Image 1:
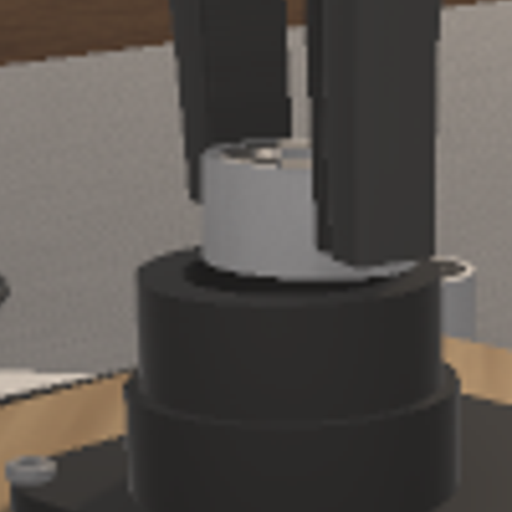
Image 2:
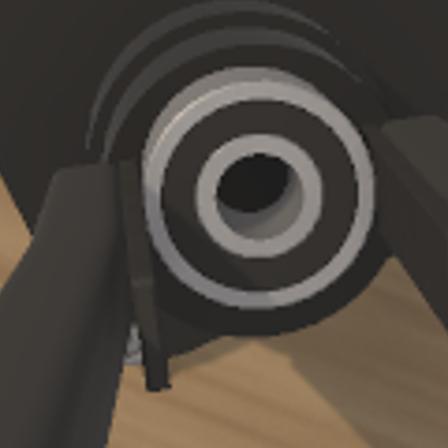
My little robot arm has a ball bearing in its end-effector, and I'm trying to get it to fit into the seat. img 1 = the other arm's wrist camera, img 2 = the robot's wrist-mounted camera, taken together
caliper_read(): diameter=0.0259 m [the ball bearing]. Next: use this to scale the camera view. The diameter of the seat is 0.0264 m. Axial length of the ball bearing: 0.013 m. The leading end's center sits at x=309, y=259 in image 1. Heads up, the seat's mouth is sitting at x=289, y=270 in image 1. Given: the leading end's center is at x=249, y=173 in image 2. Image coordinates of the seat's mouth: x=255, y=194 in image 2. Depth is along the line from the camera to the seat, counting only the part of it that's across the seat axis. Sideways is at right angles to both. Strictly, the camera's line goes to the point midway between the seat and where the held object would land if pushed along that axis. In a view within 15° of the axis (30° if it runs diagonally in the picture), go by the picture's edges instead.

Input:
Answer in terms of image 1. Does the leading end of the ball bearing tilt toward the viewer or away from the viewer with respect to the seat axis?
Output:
Toward
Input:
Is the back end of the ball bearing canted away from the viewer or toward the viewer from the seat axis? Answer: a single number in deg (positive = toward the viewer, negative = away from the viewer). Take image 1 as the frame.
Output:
-2
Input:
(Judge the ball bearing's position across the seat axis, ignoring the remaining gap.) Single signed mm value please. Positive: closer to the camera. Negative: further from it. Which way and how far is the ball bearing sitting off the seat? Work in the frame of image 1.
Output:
-2
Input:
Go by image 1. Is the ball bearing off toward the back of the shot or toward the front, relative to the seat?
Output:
Toward the back
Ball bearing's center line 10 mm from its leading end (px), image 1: x=311, y=177
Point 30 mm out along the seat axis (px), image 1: x=282, y=17
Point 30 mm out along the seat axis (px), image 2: x=291, y=278
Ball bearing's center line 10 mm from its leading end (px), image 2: x=257, y=191
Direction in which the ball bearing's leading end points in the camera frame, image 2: [-0.02, -0.16, 0.99]
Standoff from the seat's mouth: 1 mm
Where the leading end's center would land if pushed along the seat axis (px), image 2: x=248, y=171
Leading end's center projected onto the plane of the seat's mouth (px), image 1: x=310, y=266
